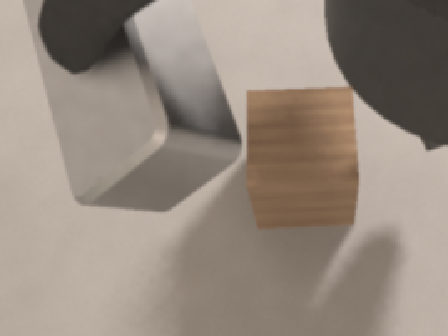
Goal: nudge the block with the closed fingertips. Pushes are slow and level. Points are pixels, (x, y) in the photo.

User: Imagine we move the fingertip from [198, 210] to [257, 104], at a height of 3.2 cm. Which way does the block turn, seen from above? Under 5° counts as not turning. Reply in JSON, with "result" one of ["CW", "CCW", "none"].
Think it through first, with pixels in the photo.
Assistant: In the photo, it goes mostly up.
The center of mass is at [303, 160]. Projected to the push's height, it's at [302, 144].
The push's line passes left of the center of mass.
Pushing up, left of the center of mass, turns it clockwise.
Answer: {"result": "CW"}
